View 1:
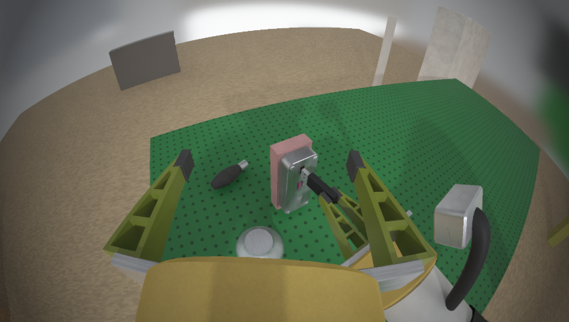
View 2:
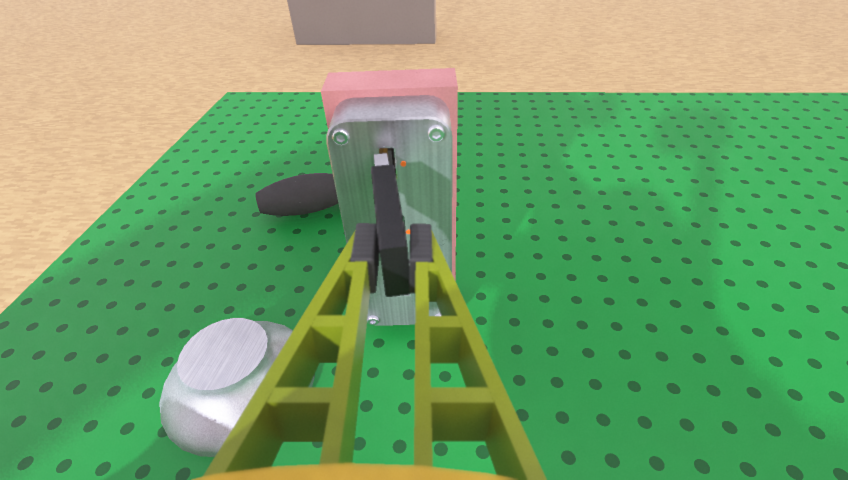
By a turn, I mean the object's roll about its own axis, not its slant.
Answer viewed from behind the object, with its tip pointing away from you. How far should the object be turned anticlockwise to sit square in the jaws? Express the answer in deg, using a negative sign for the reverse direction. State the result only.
-3
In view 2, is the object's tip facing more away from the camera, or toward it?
Away
